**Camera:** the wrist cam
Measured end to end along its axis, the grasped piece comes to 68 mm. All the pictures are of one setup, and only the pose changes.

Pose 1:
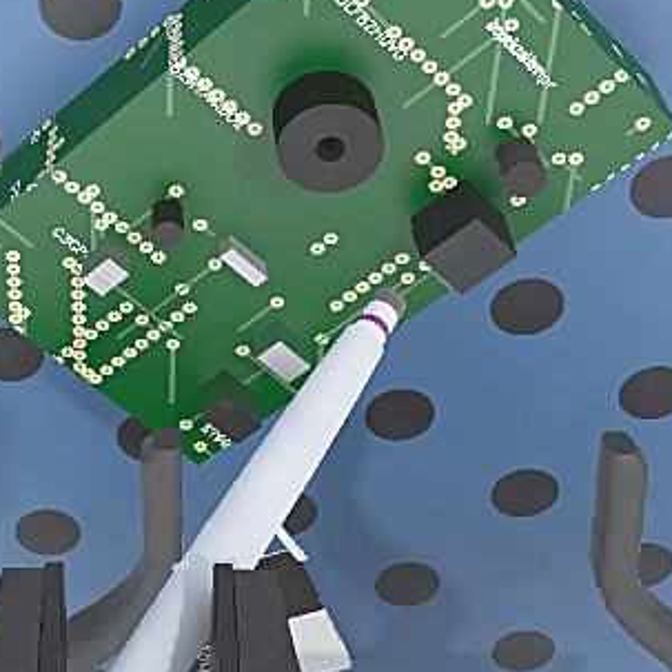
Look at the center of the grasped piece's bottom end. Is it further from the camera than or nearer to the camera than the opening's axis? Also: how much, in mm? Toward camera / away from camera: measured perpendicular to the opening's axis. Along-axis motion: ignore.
Further, 1.3 mm
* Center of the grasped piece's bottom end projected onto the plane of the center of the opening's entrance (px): [359, 152]

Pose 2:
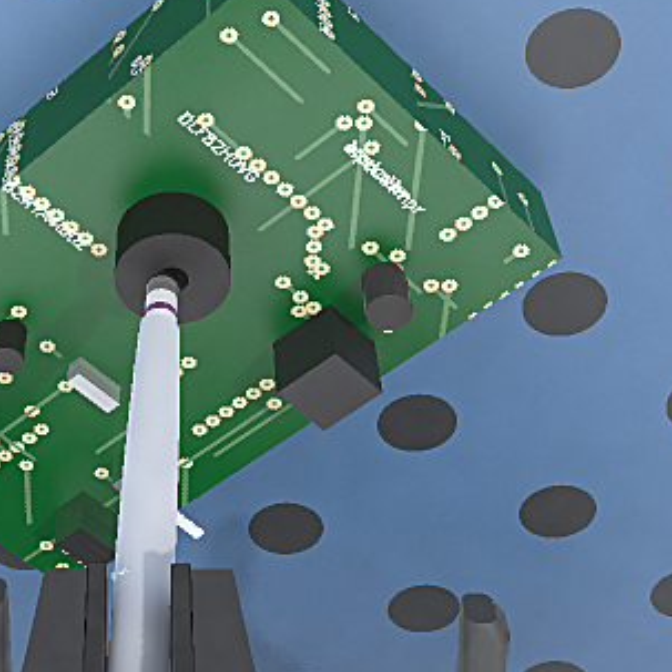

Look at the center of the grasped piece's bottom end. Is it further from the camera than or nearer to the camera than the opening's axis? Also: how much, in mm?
0.0 mm
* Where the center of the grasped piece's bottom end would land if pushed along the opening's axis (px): [162, 279]

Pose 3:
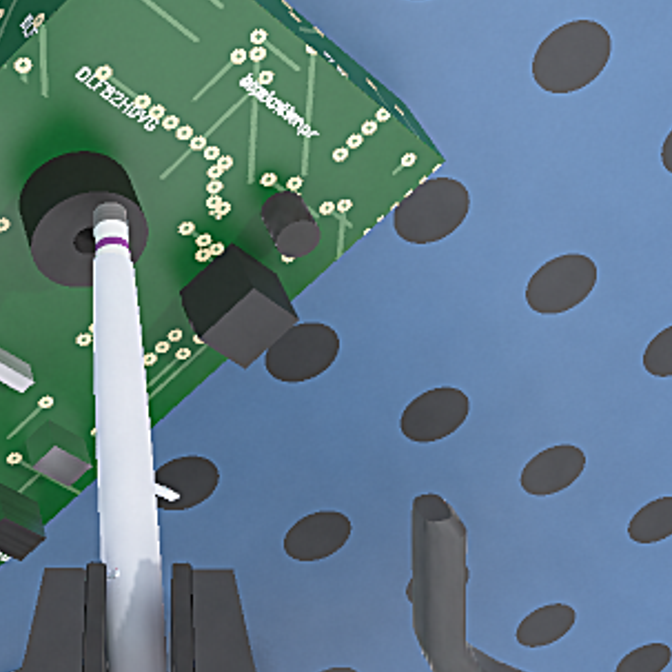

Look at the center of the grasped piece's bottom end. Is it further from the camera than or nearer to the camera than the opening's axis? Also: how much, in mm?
Nearer, 4.8 mm
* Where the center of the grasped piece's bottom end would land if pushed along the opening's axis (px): [105, 198]

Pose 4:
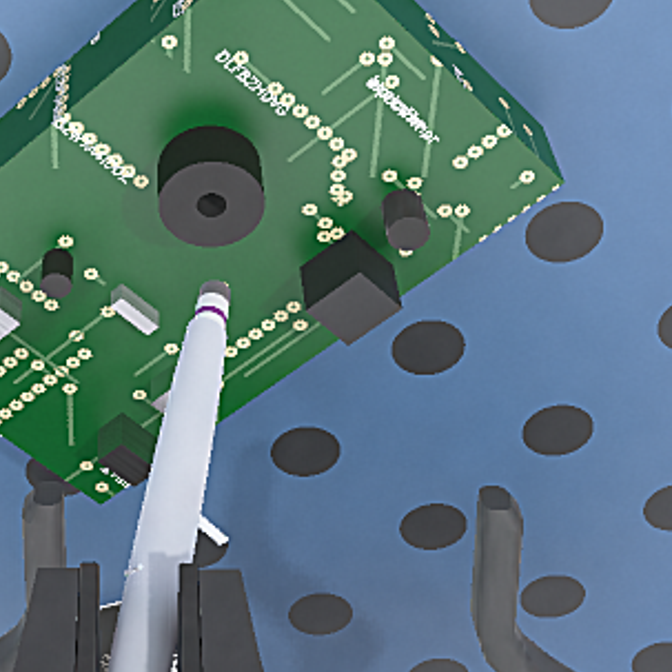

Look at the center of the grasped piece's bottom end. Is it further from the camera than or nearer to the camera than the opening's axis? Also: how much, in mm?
Nearer, 2.5 mm
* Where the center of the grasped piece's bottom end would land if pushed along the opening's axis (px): [209, 189]

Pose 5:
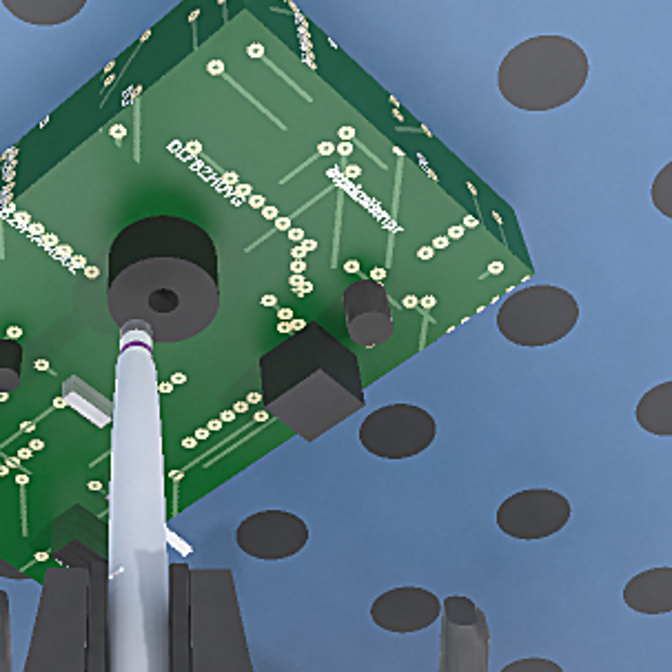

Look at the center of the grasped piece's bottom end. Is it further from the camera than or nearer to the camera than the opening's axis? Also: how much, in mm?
Nearer, 0.6 mm
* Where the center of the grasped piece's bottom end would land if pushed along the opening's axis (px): [136, 297]

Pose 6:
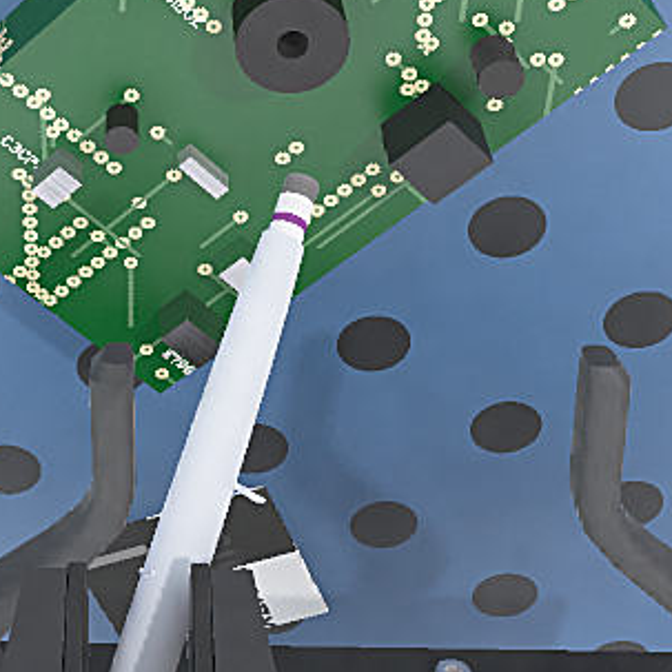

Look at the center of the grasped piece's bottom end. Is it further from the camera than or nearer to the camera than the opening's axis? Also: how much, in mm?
Further, 0.4 mm
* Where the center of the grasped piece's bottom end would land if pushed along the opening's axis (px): [283, 49]

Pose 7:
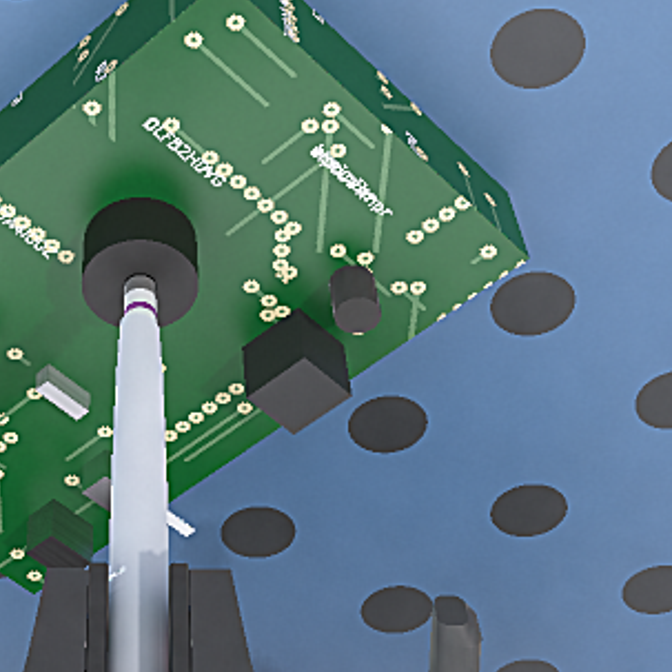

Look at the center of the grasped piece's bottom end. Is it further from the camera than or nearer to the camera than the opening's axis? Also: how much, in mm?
0.0 mm
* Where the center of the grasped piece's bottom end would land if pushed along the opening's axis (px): [140, 286]
